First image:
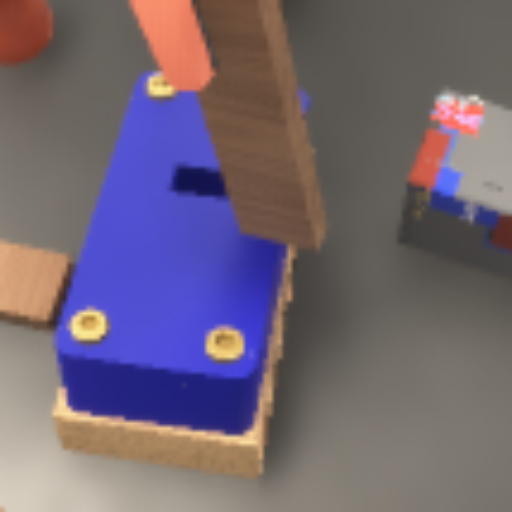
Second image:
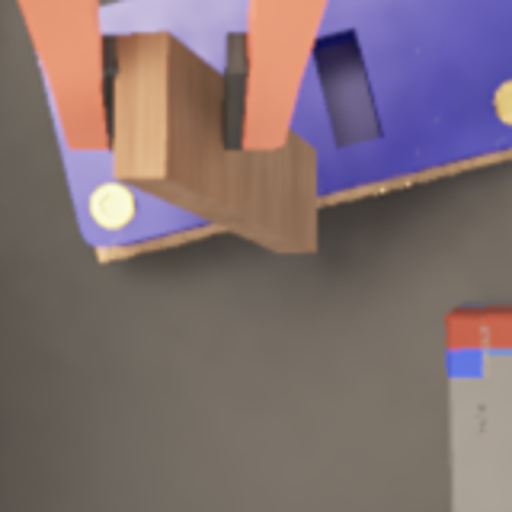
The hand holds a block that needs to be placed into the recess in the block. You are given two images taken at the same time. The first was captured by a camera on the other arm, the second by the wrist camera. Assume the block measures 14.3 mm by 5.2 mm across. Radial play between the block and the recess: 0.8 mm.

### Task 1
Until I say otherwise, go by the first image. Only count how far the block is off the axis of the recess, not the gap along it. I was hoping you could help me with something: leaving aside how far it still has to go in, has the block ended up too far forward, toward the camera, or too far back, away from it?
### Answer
forward

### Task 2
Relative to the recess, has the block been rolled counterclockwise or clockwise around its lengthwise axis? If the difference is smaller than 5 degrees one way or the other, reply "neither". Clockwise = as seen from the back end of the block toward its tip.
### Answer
Clockwise

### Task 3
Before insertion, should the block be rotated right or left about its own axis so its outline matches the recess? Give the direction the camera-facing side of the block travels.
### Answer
Right

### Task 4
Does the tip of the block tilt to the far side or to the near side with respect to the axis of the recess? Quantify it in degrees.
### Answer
7 degrees to the far side

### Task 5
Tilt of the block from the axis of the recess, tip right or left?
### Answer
Right

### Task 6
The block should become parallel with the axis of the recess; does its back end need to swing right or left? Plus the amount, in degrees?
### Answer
10 degrees right

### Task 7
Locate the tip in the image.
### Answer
[283, 230]

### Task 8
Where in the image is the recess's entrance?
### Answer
[215, 183]

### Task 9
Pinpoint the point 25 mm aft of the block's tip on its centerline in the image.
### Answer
[260, 142]

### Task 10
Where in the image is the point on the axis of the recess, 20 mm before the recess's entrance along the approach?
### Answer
[214, 102]

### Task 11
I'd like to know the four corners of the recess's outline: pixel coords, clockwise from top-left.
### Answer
[176, 164], [262, 175], [256, 202], [168, 191]

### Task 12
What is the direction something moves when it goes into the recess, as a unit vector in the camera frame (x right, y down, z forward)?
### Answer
[-0.01, 0.56, 0.83]

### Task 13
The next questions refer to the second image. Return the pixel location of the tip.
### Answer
[298, 201]

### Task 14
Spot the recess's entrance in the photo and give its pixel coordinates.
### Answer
[346, 87]

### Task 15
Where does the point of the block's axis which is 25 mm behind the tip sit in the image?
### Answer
[253, 173]

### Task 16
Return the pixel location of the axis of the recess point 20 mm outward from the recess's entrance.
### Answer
[344, 73]

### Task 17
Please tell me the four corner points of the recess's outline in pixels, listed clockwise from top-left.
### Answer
[308, 39], [355, 27], [383, 136], [336, 148]

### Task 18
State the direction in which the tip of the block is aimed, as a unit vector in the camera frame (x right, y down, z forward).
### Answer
[0.27, 0.14, 0.95]

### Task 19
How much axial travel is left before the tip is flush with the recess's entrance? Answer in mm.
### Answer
1 mm

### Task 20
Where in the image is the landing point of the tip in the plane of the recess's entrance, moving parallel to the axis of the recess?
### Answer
[299, 201]

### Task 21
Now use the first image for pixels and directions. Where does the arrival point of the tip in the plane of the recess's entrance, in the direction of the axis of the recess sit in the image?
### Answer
[283, 235]
